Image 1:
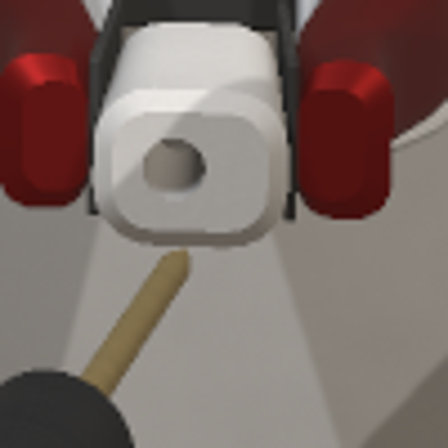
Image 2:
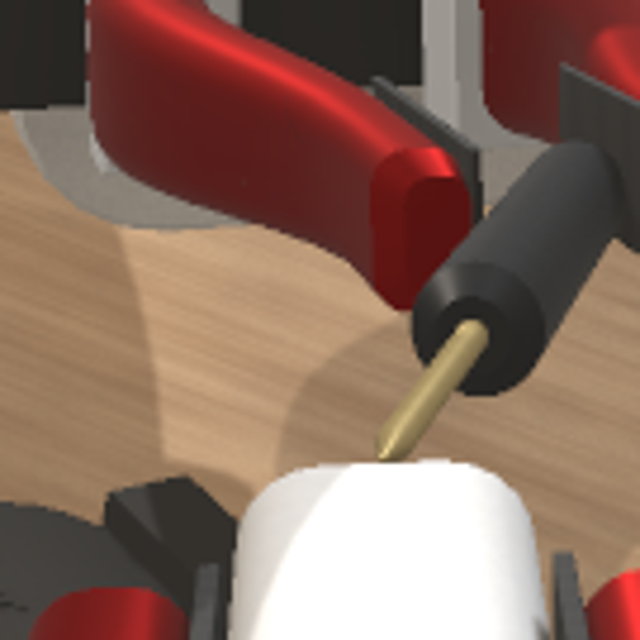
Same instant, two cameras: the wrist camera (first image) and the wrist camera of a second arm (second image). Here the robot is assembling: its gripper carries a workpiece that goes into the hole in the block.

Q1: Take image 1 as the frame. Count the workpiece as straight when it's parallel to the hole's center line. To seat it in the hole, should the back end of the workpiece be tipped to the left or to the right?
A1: right
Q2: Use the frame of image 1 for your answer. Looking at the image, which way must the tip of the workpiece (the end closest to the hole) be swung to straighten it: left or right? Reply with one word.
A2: left
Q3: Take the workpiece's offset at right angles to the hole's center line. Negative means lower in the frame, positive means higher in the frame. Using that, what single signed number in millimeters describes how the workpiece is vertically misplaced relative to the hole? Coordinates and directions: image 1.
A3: -2 mm
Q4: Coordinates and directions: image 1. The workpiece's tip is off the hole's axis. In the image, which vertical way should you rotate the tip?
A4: Down
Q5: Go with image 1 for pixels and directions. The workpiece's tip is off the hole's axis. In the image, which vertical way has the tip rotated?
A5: Up
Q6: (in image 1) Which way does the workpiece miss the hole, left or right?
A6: right
